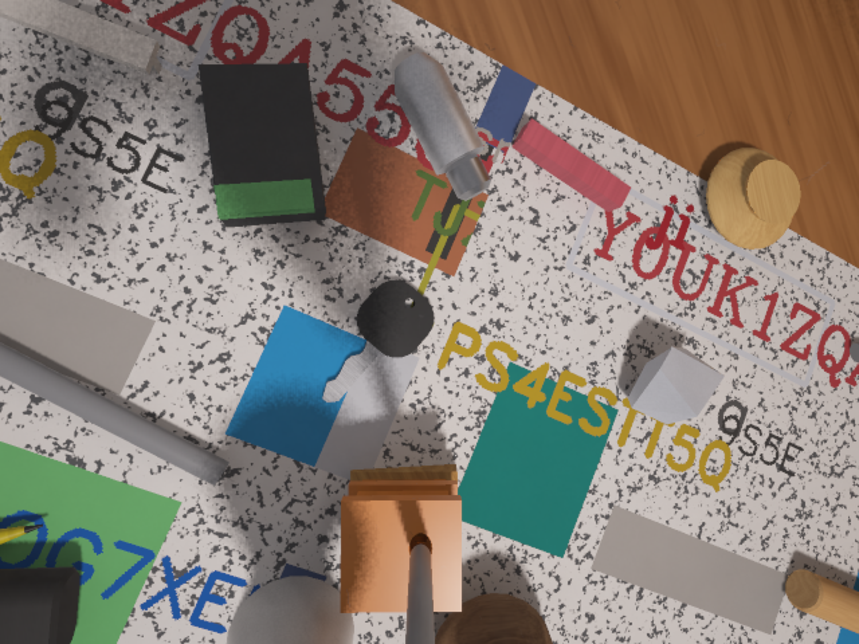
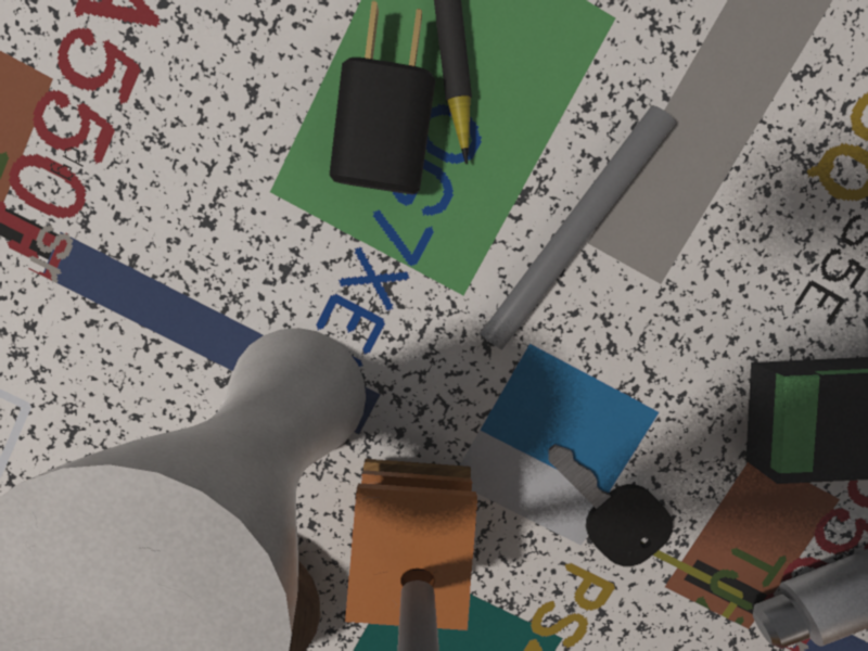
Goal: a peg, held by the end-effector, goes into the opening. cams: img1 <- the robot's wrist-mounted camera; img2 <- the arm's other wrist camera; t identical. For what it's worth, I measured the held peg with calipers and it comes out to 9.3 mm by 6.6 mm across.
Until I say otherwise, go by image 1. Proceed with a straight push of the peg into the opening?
Yes. It's lined up and straight, so slide it straight in.
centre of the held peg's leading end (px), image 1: (420, 559)
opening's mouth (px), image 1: (420, 548)
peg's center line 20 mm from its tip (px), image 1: (420, 593)
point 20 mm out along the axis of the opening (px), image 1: (420, 580)
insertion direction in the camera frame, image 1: [-0.03, 0.02, 1.00]
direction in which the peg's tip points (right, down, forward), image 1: [-0.02, 0.03, 1.00]
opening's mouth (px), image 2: (417, 581)
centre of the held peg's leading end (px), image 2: (417, 592)
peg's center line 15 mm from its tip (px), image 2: (418, 620)
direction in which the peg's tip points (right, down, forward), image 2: [-0.03, 0.02, 1.00]
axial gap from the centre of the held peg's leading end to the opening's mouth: 7.6 mm
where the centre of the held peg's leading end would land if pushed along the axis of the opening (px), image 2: (417, 580)
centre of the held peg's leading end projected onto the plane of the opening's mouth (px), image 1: (420, 548)
